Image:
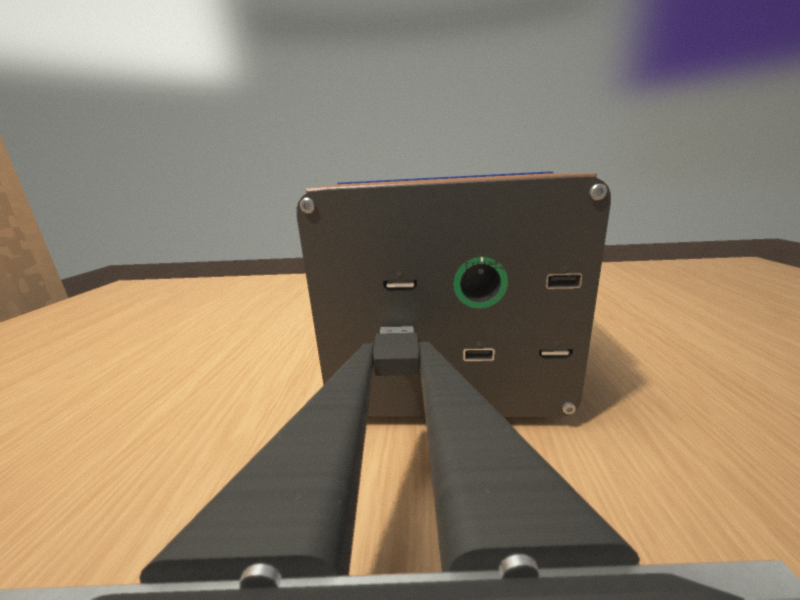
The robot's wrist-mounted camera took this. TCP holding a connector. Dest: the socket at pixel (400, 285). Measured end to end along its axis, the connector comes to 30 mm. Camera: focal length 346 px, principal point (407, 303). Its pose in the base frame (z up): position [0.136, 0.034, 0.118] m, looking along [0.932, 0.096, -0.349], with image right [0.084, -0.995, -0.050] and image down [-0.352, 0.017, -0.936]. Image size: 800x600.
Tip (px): (396, 331)
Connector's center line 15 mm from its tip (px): (396, 347)
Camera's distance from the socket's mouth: 14.6 cm
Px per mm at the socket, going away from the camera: 2.3
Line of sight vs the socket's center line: 18.5°
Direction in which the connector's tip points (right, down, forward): [-0.03, -0.35, 0.94]
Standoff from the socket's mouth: 2.6 mm
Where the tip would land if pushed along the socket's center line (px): (397, 328)
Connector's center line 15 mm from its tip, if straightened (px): (393, 347)
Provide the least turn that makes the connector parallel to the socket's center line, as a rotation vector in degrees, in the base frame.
[0, 0, -5]
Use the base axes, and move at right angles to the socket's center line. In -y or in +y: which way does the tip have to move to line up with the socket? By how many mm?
2.3 mm -y
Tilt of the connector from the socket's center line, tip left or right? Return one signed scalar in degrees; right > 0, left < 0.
-5.1
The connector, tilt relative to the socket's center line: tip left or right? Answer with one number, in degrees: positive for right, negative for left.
-5.1
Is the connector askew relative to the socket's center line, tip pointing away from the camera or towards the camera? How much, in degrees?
1.5° away
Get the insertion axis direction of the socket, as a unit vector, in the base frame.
[1.00, 0.02, 0.00]
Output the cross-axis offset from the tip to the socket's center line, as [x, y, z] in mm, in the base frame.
[0.0, -2.3, 19.9]
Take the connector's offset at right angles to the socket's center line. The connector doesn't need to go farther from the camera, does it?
No, it doesn't.
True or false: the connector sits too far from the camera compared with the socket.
True
